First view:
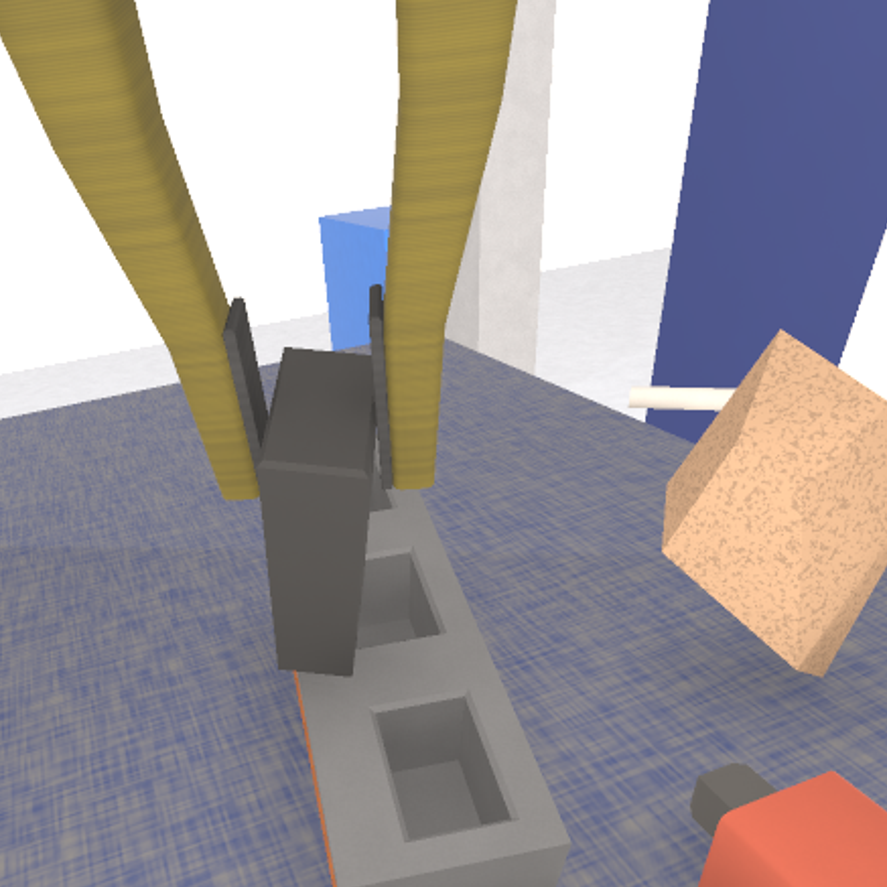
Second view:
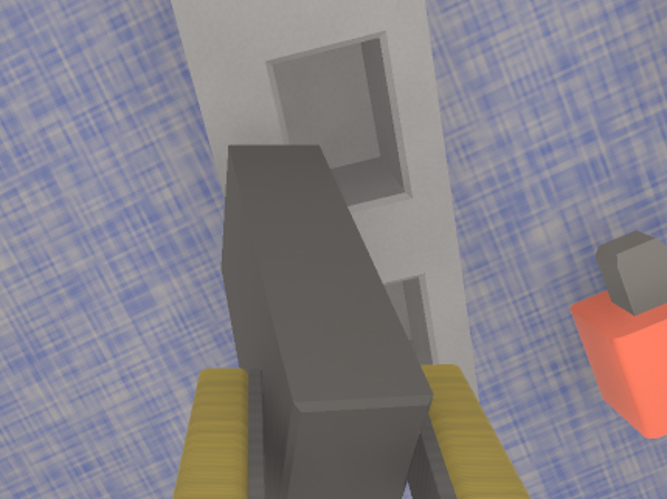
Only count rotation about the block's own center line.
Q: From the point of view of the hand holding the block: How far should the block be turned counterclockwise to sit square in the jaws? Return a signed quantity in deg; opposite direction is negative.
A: 5
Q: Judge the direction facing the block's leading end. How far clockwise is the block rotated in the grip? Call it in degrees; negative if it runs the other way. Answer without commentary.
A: -5
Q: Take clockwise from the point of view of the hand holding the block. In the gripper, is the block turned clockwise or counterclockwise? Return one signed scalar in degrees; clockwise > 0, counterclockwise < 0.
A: 5
